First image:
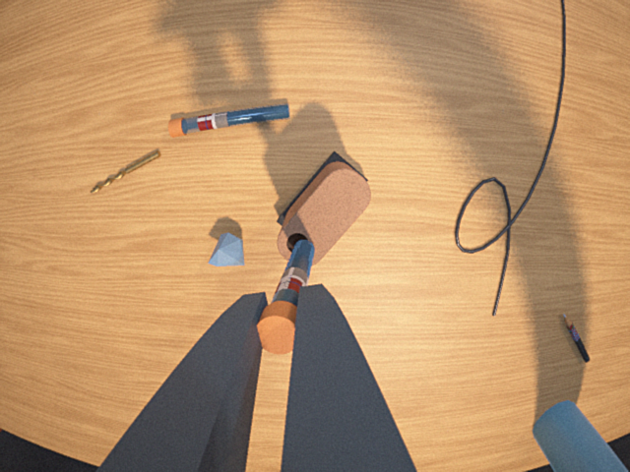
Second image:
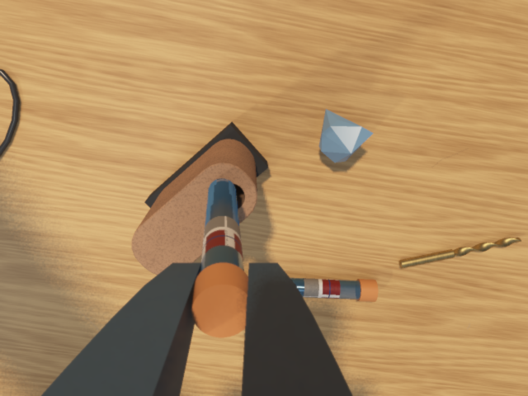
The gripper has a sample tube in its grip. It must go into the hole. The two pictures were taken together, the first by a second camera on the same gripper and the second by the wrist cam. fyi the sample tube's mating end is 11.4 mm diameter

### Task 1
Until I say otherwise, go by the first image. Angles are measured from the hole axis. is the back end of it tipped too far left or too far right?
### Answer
left

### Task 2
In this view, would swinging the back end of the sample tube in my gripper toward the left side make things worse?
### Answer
Yes

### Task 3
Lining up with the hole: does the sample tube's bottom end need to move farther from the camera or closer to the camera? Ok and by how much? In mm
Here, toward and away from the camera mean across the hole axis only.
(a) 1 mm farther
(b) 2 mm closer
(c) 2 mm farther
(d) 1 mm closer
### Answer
b

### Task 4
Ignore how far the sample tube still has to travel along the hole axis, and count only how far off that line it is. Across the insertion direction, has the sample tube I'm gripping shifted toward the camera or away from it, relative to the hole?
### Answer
It has shifted away from the camera.

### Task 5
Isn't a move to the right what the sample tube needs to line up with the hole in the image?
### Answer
No

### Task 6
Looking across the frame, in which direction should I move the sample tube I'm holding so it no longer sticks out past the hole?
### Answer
To the left.
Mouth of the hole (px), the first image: (297, 243)
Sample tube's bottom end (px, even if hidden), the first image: (304, 249)
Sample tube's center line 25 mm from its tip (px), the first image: (299, 265)
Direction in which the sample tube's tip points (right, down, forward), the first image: [0.06, -0.25, 0.96]
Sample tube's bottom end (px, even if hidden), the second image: (222, 191)
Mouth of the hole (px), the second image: (230, 197)
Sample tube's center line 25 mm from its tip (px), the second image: (222, 212)
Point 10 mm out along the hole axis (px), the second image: (229, 204)
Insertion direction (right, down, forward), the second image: [-0.04, -0.29, 0.96]
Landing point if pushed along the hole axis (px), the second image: (222, 189)
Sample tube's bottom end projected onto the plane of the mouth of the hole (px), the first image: (304, 248)
